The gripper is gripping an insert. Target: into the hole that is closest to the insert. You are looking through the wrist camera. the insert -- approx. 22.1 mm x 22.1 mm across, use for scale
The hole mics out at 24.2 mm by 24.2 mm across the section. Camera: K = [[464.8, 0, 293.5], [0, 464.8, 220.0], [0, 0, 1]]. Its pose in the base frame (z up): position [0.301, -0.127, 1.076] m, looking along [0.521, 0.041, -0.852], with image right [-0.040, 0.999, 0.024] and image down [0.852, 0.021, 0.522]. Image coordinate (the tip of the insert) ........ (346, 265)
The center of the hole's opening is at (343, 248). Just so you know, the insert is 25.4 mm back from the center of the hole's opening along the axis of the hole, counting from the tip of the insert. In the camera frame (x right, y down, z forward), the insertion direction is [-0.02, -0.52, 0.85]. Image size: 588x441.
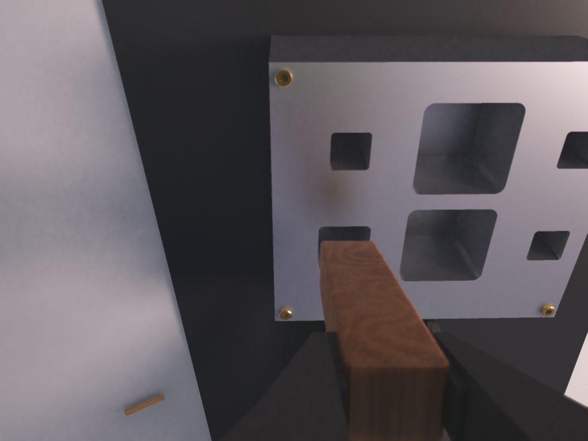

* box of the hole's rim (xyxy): [317, 226, 371, 268]
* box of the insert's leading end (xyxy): [322, 242, 371, 288]
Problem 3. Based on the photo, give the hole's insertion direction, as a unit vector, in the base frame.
[0.00, 0.00, -1.00]
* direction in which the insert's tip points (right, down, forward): [0.00, -0.22, 0.97]
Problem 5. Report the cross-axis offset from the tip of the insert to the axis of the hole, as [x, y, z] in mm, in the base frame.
[8.8, 2.5, 0.0]
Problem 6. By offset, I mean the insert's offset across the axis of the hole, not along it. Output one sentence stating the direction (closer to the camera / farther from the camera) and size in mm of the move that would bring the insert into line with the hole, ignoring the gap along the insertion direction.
Move it 9.1 mm farther from the camera.
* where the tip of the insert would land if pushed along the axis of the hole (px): (339, 232)
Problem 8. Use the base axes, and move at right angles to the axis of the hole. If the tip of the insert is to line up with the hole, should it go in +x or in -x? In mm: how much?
8.8 mm +x
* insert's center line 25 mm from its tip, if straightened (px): (354, 306)
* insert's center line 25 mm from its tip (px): (354, 287)
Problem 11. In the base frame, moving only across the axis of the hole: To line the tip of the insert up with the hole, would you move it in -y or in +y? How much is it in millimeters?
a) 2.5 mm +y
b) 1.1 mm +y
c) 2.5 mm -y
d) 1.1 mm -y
a
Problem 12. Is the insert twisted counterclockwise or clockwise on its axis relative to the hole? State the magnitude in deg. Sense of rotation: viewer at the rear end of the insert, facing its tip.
0°
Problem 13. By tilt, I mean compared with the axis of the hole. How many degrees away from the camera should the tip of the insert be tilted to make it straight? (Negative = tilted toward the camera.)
-18°
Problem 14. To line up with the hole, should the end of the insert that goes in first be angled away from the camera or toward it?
toward
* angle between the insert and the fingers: 0°
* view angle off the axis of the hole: 36°
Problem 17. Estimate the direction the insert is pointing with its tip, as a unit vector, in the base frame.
[0.32, 0.04, -0.95]
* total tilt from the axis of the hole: 19°
